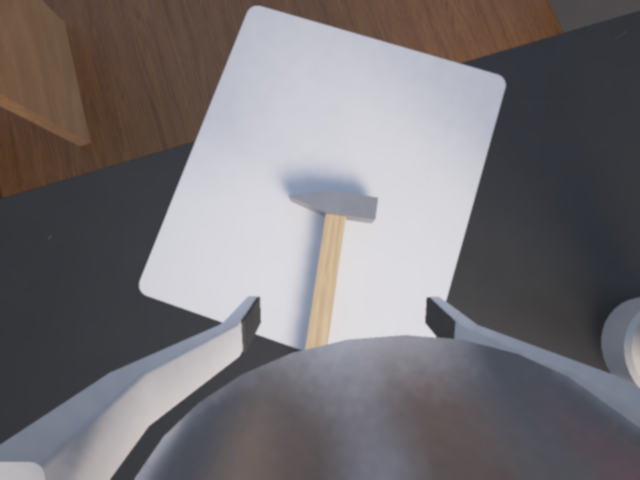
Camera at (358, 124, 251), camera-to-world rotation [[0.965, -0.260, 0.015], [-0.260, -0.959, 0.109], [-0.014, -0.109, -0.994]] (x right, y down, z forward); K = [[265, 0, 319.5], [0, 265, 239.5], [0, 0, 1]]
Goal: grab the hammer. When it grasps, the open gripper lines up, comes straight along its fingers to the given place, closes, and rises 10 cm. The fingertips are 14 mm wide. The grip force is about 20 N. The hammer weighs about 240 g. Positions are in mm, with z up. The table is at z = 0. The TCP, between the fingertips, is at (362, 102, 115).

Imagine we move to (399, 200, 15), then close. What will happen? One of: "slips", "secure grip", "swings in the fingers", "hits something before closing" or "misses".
misses

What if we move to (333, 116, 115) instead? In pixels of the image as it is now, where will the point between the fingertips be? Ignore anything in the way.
(279, 297)

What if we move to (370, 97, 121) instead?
(364, 317)

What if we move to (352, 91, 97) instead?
(329, 327)

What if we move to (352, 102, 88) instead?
(323, 307)

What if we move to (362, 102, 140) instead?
(347, 318)

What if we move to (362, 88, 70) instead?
(343, 320)

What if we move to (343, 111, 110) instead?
(302, 299)

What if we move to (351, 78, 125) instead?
(335, 371)
